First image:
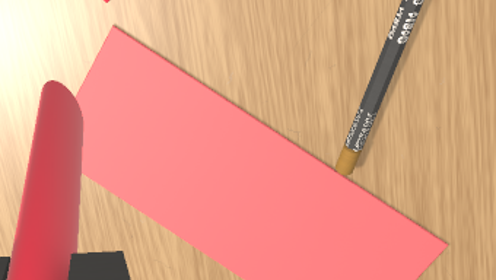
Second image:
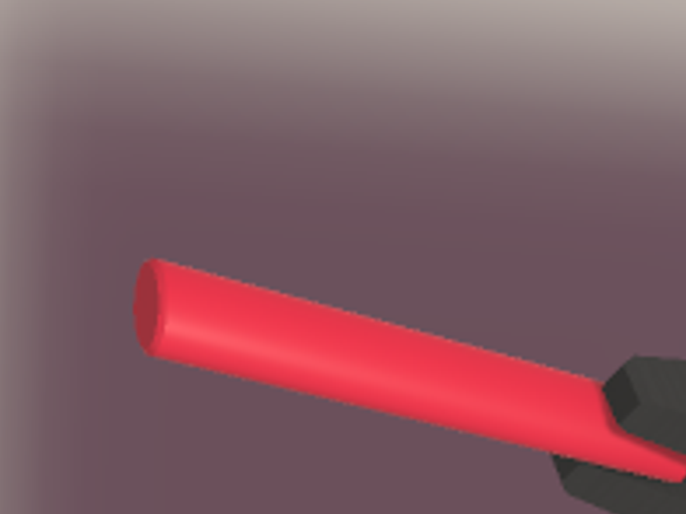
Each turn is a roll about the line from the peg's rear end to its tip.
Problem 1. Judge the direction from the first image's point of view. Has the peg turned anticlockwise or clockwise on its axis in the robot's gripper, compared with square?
Anticlockwise

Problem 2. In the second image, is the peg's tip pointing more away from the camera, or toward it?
Toward
